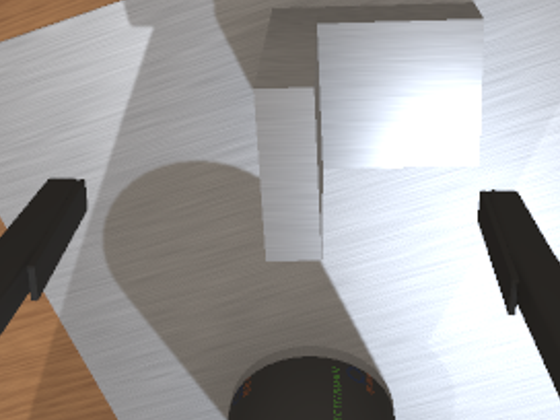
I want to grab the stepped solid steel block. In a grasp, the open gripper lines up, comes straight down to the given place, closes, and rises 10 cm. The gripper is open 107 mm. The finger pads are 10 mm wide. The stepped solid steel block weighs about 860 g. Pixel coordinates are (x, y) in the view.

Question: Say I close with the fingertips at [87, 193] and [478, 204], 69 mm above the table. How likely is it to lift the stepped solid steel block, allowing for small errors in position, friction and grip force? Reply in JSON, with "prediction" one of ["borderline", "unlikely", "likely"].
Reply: {"prediction": "unlikely"}
